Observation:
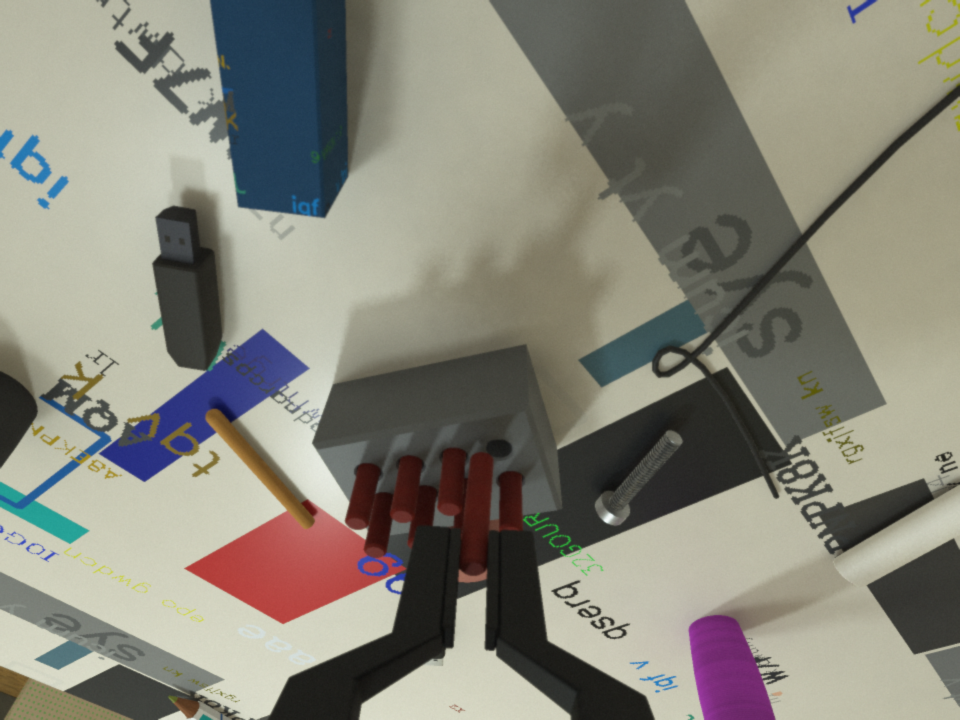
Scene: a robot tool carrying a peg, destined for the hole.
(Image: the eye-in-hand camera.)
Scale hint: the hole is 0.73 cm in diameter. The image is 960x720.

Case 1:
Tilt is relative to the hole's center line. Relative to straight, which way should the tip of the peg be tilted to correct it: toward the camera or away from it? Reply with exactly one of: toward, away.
toward
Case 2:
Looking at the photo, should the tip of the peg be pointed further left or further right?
It should be pointed further left.
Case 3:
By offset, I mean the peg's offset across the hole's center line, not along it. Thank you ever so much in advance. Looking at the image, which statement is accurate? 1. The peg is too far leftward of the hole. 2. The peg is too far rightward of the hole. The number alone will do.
1
